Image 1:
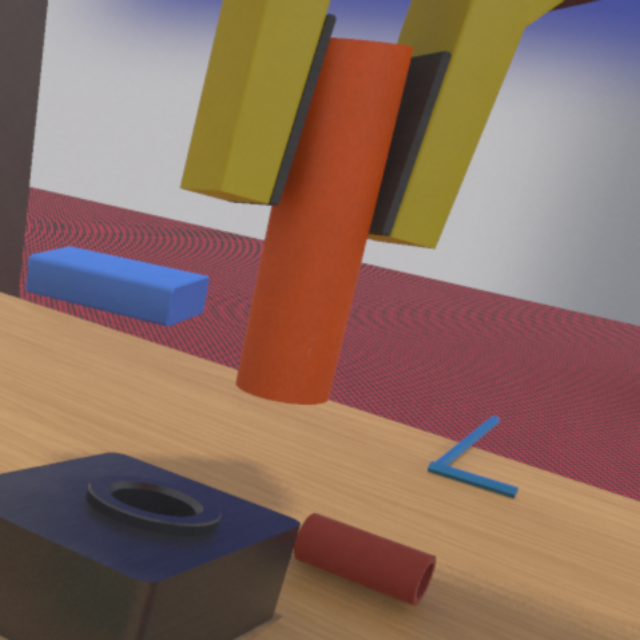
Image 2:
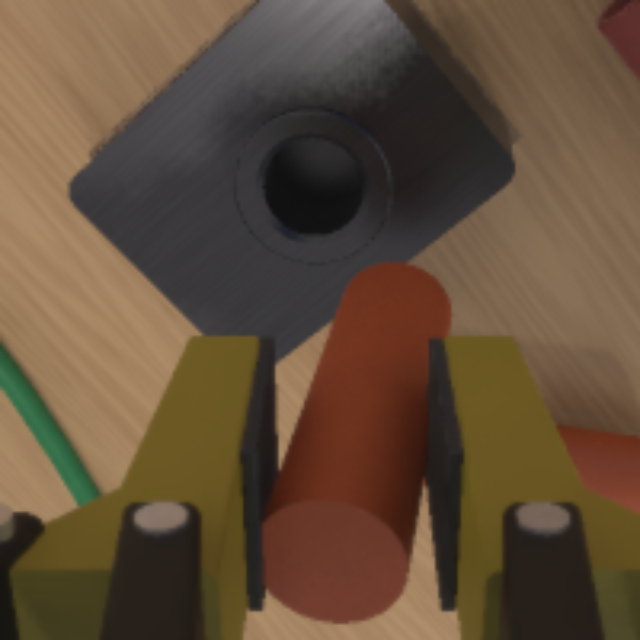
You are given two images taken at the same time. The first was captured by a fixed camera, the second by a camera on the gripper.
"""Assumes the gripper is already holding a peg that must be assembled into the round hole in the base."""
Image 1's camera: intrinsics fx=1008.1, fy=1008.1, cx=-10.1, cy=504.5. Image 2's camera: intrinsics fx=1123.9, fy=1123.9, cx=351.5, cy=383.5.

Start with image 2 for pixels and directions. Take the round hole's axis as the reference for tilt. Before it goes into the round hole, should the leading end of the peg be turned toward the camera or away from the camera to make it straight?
away

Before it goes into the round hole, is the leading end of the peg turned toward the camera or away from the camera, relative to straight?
toward

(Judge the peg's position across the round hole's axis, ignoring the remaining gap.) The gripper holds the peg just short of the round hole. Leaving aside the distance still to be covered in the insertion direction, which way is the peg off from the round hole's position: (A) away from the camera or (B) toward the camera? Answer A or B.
A

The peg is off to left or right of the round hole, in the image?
Right

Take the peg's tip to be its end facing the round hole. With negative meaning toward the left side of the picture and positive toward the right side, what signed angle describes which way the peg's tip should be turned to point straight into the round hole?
-4°

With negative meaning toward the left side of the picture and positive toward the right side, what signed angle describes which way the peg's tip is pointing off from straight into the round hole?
+4°
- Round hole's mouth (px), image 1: (154,498)
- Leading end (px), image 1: (281,390)
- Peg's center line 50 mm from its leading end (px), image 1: (344,104)
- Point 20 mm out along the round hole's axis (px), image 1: (177,403)
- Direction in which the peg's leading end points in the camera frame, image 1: [-0.10, 0.92, 0.39]
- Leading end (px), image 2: (396,312)
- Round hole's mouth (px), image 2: (312,190)
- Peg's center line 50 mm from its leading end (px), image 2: (343,511)
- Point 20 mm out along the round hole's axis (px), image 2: (299,231)
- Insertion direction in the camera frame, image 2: [0.07, -0.47, 0.88]
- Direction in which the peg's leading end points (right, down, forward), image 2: [0.15, -0.51, 0.85]
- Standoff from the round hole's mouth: 27.3 mm
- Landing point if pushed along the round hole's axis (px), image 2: (401,248)
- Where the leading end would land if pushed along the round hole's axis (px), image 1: (244,525)

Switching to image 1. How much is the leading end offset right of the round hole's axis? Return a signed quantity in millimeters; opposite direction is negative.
+18.2

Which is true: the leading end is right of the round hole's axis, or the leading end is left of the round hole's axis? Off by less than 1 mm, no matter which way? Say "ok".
Right
